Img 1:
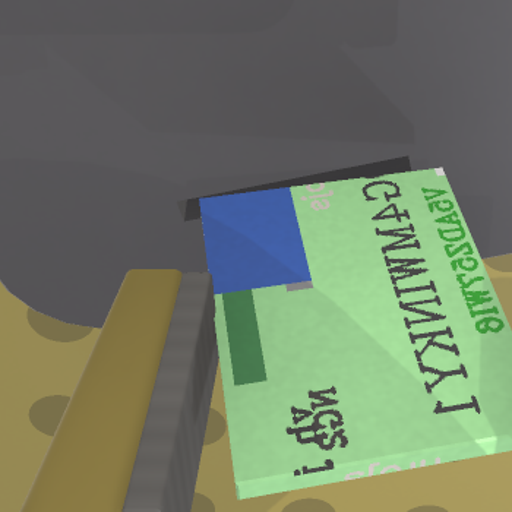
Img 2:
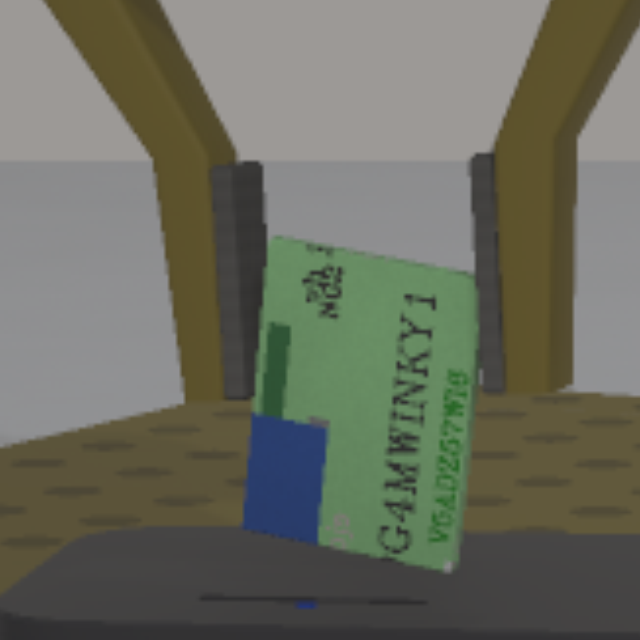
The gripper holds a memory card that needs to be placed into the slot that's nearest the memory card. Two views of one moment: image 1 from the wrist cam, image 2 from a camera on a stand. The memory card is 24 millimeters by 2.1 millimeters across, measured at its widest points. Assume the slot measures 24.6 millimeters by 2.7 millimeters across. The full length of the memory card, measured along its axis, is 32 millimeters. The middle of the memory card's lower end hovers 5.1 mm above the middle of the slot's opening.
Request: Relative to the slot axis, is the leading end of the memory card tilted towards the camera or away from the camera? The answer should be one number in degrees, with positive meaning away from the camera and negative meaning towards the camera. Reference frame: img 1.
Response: -5

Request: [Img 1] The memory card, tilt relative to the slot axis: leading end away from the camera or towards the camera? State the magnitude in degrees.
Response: towards, 5 degrees

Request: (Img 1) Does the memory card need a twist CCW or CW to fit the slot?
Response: It needs an 11° twist CCW.

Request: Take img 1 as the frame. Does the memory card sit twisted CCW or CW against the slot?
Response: It sits twisted 11° CW.

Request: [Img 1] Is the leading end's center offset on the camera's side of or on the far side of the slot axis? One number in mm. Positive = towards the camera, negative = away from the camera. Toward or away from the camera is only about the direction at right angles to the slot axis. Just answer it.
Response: 3

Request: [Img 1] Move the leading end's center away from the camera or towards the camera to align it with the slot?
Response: away

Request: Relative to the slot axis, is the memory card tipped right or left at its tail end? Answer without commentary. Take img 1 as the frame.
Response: right
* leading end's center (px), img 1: [323, 189]
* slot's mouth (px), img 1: [294, 189]
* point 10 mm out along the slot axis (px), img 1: [294, 249]
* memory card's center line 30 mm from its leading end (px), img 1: [392, 442]
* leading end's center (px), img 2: [349, 549]
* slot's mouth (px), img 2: [312, 600]
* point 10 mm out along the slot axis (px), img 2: [311, 507]
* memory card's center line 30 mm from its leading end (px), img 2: [377, 275]
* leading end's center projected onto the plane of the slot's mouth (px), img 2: [349, 595]
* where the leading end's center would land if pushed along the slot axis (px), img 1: [321, 160]

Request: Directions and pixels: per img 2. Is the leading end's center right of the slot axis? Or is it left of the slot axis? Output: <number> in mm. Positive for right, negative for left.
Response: 4

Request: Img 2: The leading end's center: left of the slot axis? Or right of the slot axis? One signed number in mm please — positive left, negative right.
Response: -4
